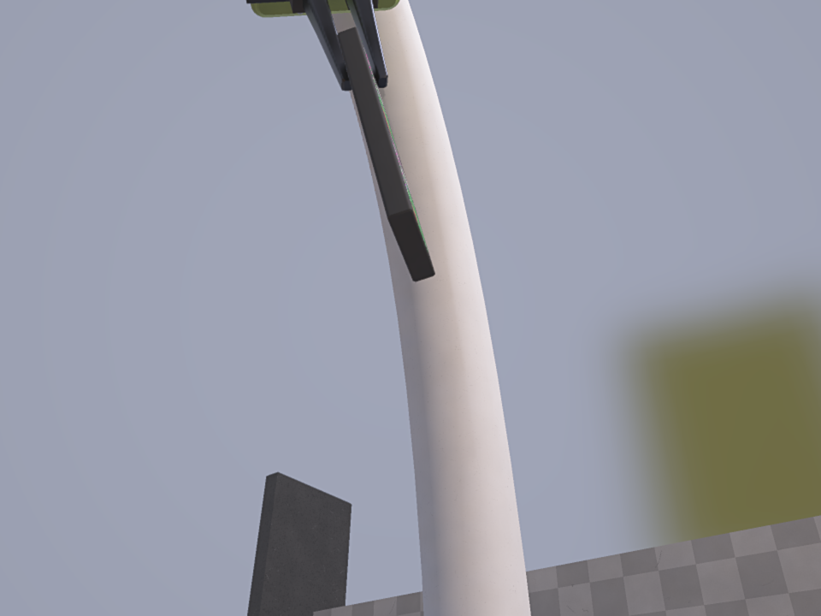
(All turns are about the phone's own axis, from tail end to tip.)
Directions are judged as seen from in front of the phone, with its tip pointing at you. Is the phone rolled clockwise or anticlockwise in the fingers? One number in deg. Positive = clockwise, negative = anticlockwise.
-19
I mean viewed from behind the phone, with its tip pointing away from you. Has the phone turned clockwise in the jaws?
Yes
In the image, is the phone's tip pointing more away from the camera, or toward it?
Toward
